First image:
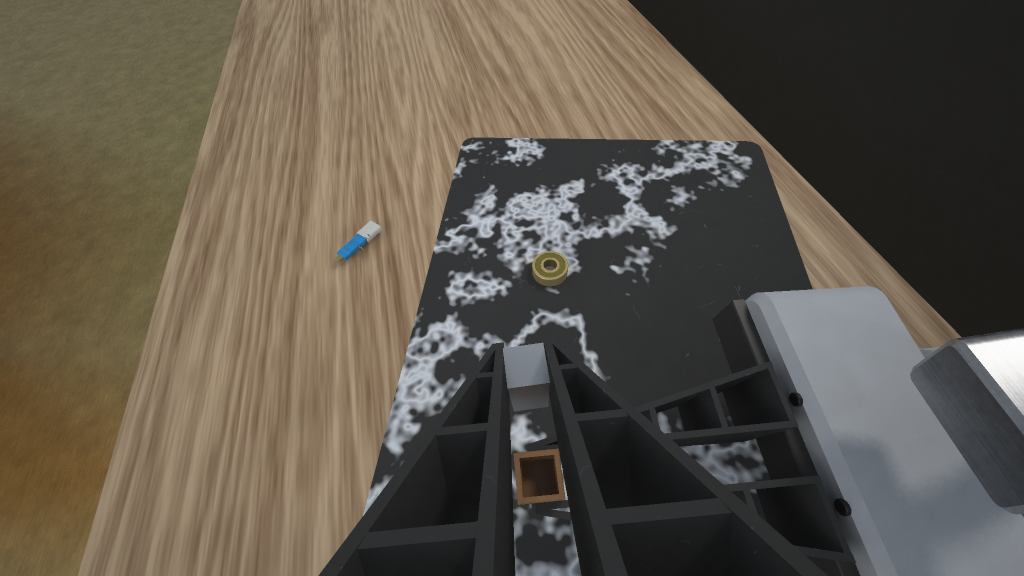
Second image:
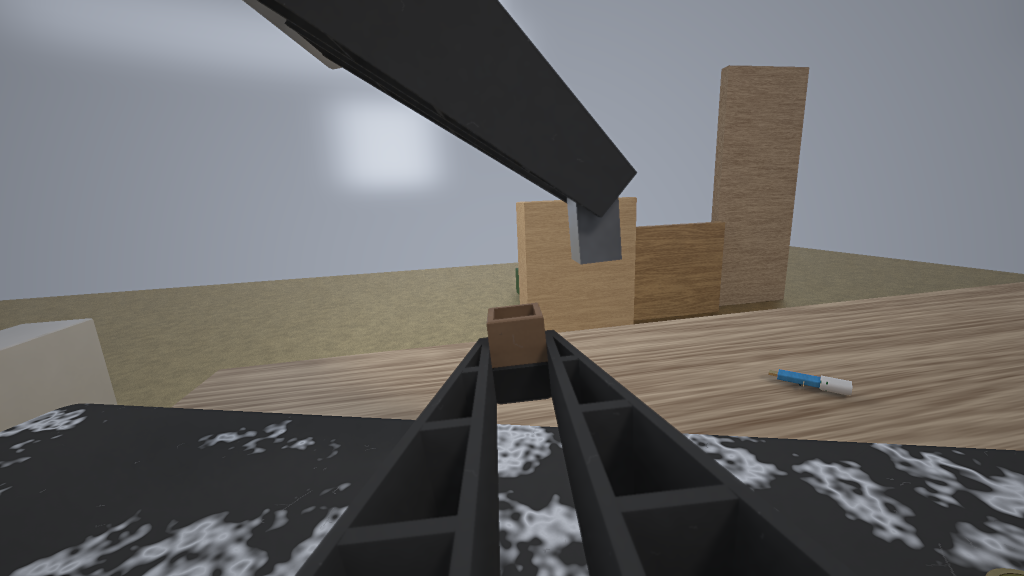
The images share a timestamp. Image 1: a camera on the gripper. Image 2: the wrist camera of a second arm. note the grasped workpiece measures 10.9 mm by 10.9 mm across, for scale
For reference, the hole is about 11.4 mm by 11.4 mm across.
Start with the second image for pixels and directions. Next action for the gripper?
Twist the grasped workpiece 2° clockwise, as seen from its rear end. Shift the grasped workpiece 24 mm to the left and 3 mm nearer to the camera. Then push it straight in.
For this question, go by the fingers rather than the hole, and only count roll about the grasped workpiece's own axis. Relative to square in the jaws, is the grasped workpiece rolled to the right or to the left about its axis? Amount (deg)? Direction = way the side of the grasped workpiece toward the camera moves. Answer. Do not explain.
right, 2°
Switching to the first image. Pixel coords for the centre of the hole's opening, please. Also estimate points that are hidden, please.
(538, 475)
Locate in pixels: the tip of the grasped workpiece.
(528, 392)
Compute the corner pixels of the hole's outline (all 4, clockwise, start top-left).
(519, 458), (554, 454), (559, 494), (522, 497)
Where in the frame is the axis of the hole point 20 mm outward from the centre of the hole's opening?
(538, 470)
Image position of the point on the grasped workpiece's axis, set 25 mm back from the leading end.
(526, 368)
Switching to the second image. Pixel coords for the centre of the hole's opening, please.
(513, 311)
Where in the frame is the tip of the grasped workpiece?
(595, 259)
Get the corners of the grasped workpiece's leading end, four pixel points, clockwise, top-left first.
(571, 258), (609, 254), (621, 259), (580, 264)
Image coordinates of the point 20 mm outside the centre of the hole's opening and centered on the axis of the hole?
(505, 240)
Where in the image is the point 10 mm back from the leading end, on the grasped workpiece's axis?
(593, 222)
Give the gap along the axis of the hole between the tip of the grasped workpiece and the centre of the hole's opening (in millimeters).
12 mm
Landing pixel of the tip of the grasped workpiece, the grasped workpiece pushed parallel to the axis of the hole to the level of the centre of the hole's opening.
(598, 301)
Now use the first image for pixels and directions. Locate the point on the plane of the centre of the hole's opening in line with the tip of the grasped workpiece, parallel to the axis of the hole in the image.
(529, 400)
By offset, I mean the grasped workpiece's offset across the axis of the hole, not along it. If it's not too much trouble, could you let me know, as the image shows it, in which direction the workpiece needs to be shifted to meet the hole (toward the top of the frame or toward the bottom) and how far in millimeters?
Toward the bottom of the frame, 24 mm
